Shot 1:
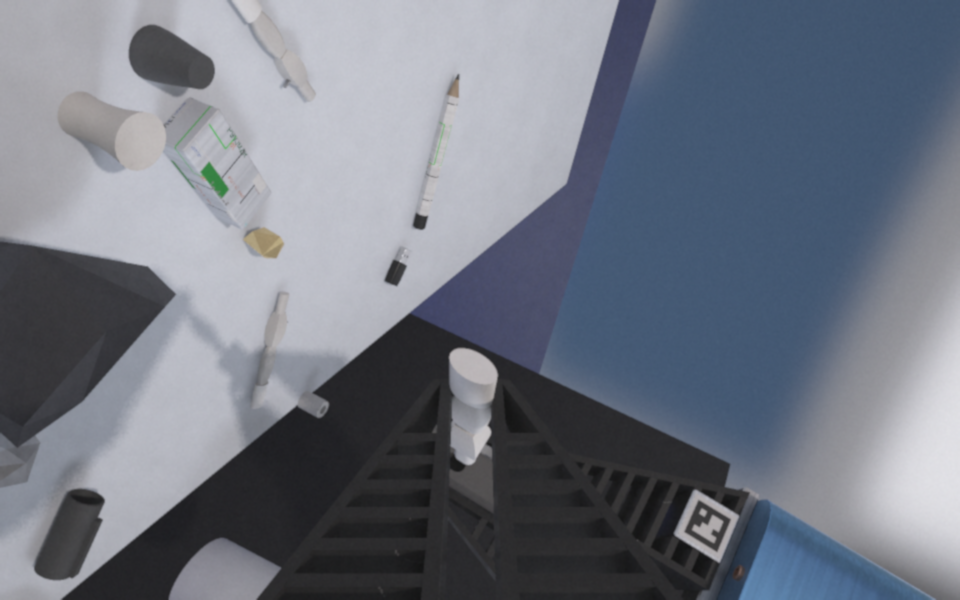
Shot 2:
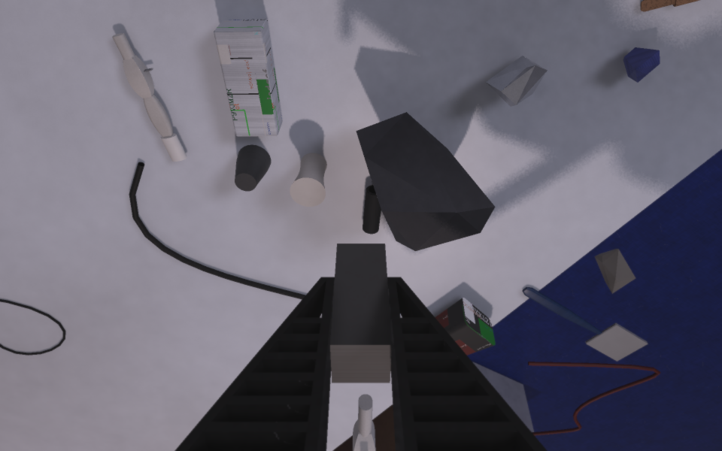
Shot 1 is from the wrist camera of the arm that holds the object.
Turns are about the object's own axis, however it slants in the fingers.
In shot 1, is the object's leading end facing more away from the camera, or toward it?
Away
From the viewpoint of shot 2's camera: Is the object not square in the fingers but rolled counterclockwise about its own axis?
Yes
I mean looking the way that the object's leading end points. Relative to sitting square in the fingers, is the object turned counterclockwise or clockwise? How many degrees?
Clockwise, 31.7°
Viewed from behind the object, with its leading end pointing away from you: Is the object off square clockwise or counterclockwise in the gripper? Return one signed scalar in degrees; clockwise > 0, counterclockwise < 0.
31.7
